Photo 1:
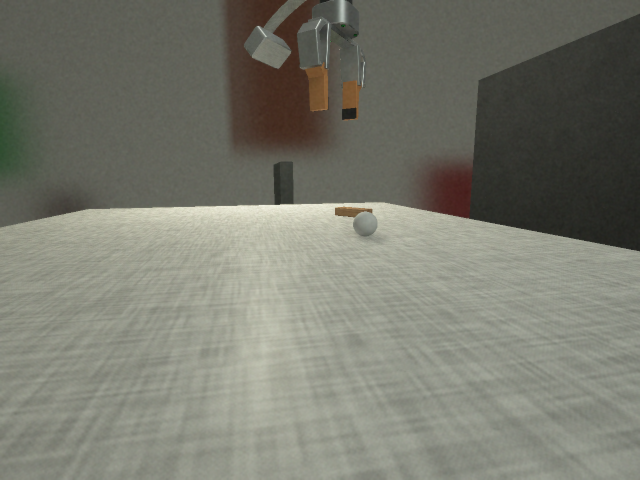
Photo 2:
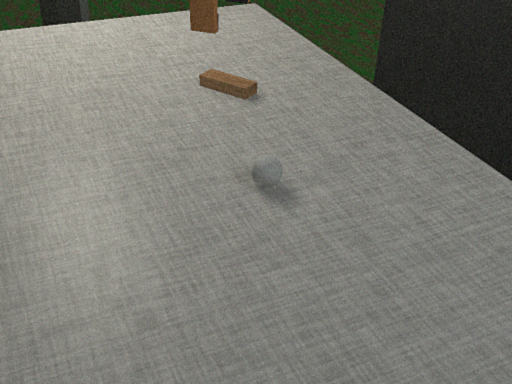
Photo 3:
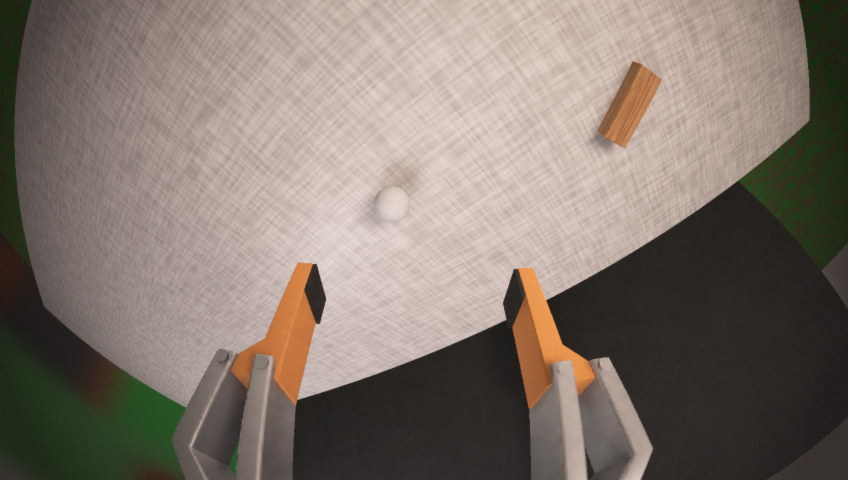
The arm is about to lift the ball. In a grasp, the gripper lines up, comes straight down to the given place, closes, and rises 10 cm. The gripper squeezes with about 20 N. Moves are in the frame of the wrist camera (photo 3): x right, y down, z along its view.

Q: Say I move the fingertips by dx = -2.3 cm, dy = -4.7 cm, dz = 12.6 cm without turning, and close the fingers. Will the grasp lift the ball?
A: No.
